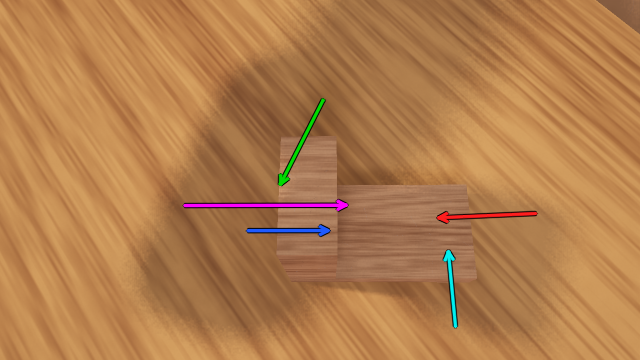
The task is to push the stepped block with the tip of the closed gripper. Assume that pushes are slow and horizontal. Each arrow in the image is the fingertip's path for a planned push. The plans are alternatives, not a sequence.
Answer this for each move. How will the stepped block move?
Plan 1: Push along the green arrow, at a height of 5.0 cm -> It slides, and turns counterclockwise by about 25° (seen from above).
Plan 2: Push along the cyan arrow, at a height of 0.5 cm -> It slides, and turns counterclockwise by about 15° (seen from above).
